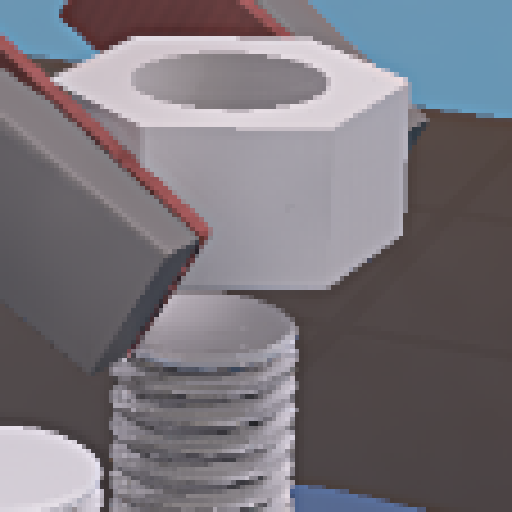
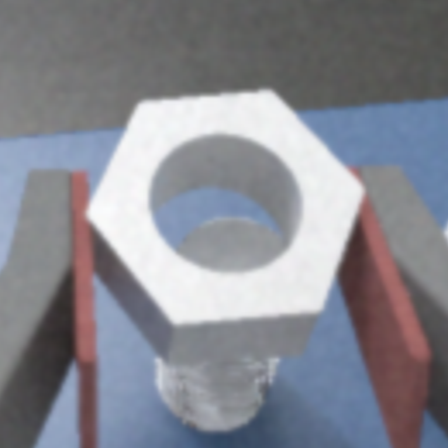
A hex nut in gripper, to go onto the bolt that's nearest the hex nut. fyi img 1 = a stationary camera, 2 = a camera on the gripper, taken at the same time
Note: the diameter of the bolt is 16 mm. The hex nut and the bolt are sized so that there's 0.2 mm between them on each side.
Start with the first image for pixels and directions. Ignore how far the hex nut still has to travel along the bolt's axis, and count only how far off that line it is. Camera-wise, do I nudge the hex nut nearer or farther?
nearer
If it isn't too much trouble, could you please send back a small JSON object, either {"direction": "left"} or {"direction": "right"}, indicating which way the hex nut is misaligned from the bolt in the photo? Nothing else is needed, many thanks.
{"direction": "right"}
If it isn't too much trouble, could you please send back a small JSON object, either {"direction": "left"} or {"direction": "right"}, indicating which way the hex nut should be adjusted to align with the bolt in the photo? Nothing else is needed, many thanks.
{"direction": "left"}
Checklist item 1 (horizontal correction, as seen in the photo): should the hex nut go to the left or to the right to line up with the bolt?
Left
